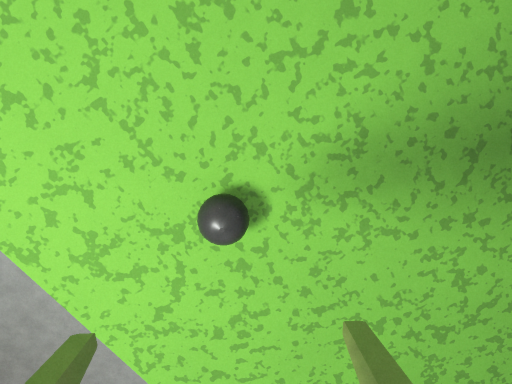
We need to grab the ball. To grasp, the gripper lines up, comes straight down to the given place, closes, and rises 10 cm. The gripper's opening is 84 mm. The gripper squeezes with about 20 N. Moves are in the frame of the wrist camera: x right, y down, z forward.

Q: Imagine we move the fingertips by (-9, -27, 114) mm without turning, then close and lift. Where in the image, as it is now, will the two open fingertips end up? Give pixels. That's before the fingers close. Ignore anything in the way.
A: (166, 223) and (284, 219)

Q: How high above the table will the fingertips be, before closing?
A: 22 mm

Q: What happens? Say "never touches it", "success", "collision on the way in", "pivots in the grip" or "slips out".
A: success

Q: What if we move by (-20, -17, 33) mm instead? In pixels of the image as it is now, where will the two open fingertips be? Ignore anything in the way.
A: (90, 264) and (279, 257)

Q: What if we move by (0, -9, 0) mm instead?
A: (96, 311) and (342, 300)
